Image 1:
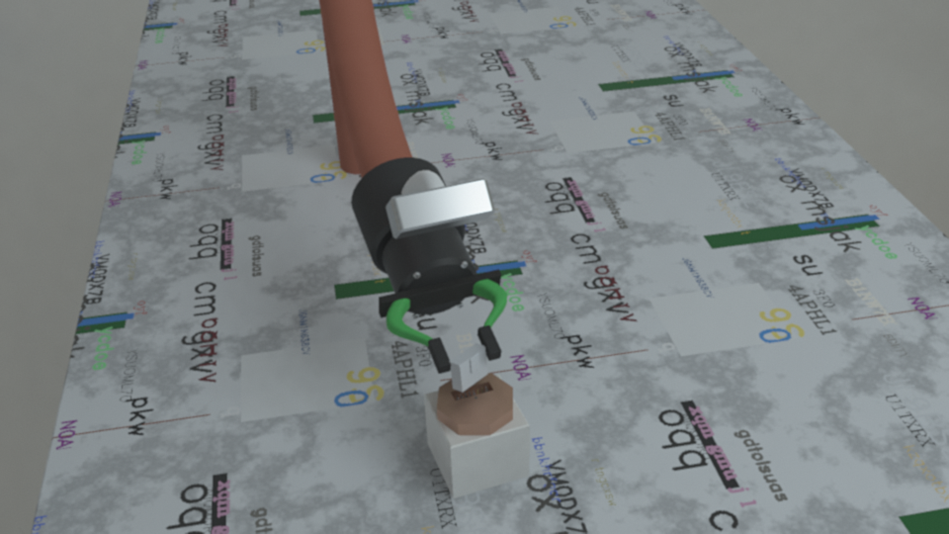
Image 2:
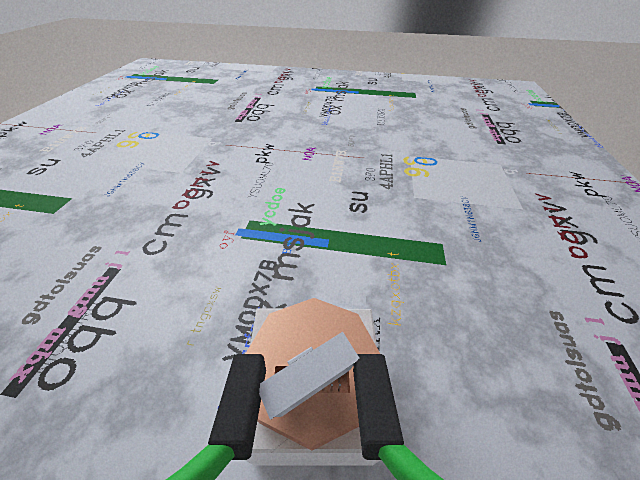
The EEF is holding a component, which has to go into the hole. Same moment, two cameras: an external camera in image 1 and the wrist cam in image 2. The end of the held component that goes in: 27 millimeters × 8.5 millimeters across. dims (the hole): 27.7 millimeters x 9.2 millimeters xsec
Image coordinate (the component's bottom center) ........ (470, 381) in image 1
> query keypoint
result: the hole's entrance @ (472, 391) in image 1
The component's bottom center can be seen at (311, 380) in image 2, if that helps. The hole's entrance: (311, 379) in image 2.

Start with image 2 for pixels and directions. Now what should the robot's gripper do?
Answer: Swing the component's top 11 degrees away from the camera, pivoting on its bottom. Turn it 31 degrees clockwise, as seen from its top. Move the component 0.002 m away from the camera. Then slide it straight in.
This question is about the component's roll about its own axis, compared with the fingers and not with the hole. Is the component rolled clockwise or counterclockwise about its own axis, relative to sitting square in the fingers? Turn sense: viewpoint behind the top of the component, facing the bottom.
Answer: Counterclockwise
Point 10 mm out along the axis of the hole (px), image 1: (471, 379)
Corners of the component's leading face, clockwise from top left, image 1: (452, 388), (478, 370), (488, 374), (462, 392)
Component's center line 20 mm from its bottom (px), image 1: (468, 355)
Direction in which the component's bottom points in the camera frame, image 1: [0.08, 0.90, 0.42]
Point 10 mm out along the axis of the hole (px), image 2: (311, 369)
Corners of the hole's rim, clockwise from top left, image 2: (275, 365), (348, 366), (350, 393), (272, 392)
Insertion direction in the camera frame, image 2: [-0.01, 0.68, 0.73]
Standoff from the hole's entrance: 0.007 m
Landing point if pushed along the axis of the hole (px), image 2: (311, 386)
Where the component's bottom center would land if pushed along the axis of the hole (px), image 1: (470, 388)
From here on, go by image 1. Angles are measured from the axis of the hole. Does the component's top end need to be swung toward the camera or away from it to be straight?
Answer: The top end needs to be swung toward the camera.
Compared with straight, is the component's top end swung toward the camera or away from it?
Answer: The top end is swung away from the camera.
